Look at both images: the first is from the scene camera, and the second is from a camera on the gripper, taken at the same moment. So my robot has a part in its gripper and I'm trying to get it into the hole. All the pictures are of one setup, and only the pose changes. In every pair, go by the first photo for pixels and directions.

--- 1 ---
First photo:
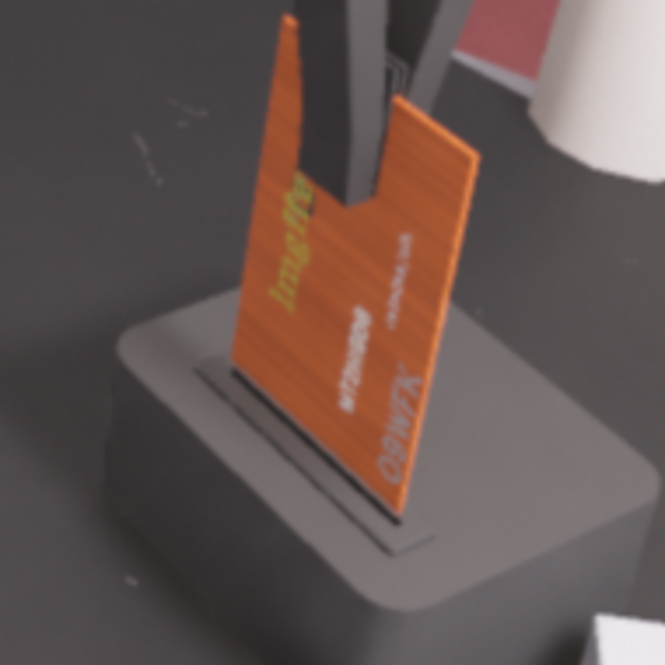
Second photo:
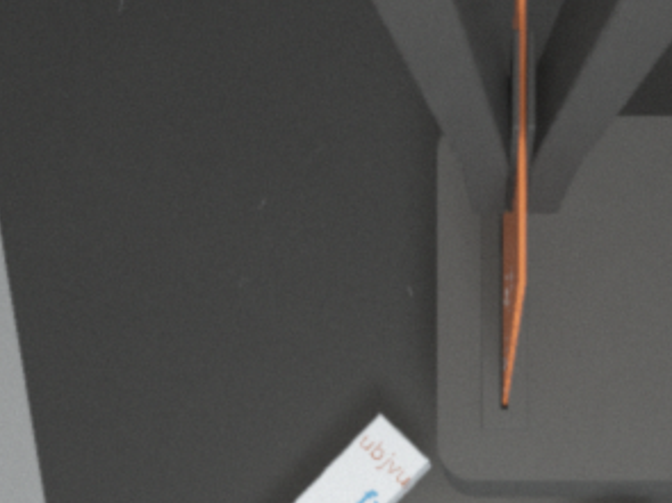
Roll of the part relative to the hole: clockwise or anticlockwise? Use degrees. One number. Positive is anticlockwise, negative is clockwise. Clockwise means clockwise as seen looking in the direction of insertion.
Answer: 0.0
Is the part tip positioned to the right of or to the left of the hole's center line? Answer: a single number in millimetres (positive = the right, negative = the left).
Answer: 0.0
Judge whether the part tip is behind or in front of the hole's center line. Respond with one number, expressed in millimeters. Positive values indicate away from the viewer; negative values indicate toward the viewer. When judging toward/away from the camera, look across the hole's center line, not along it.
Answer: 0.0
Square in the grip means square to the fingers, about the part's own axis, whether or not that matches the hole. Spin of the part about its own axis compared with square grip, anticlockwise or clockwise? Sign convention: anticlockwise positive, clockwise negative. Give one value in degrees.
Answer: 0.0
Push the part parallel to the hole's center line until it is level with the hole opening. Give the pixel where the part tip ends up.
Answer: (310, 443)

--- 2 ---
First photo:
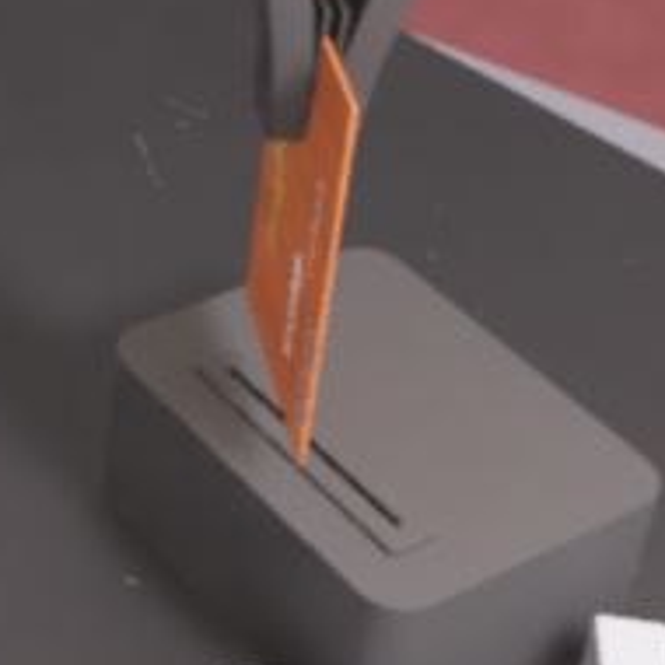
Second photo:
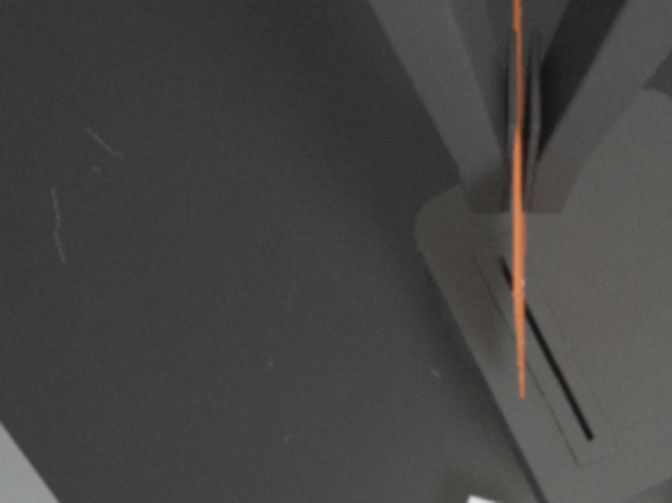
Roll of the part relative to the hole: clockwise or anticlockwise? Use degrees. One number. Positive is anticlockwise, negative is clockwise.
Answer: -26.9
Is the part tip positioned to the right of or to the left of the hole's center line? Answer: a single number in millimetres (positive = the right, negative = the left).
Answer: -9.9
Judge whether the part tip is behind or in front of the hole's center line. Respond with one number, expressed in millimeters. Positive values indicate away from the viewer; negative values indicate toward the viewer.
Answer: 10.0
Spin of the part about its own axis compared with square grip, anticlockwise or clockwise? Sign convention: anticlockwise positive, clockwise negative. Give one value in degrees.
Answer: 0.1
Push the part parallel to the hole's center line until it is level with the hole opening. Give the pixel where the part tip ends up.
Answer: (268, 403)

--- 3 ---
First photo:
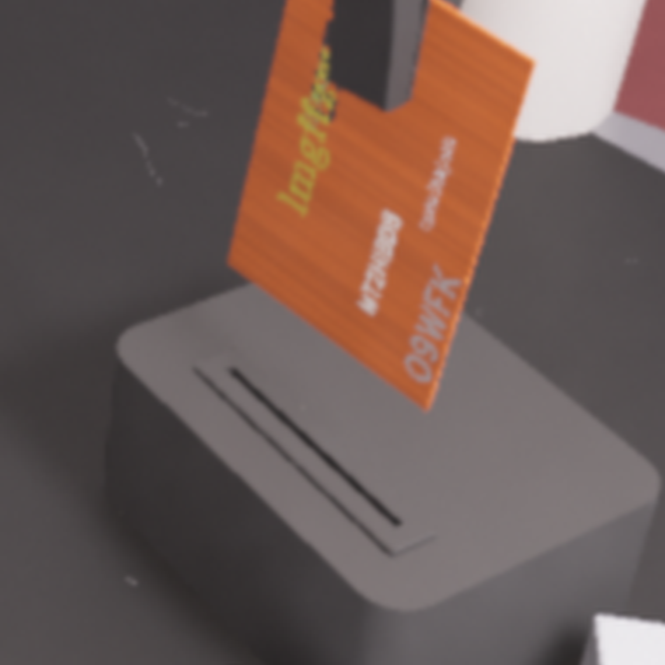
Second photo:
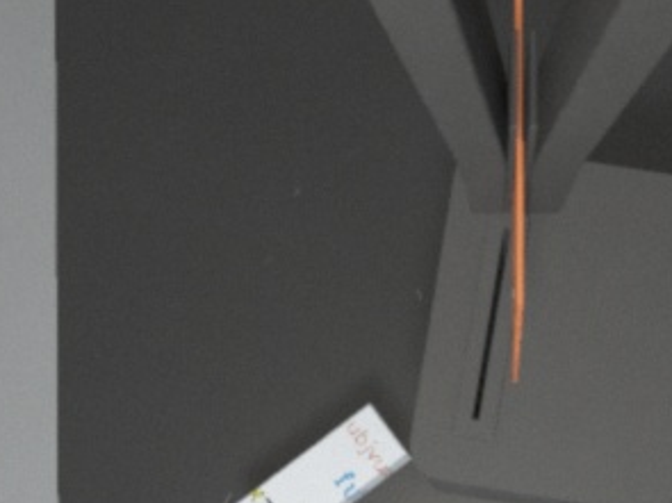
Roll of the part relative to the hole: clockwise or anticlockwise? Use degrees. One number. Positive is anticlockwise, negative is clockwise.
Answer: 9.8
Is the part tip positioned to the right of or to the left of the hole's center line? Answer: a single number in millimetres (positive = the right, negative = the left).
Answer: -1.1
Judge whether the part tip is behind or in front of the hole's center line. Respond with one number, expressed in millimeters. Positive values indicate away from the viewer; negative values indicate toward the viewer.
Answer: 8.2
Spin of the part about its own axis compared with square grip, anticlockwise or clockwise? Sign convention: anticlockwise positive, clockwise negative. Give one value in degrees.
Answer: 0.5
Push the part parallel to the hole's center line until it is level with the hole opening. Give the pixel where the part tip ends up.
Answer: (309, 417)
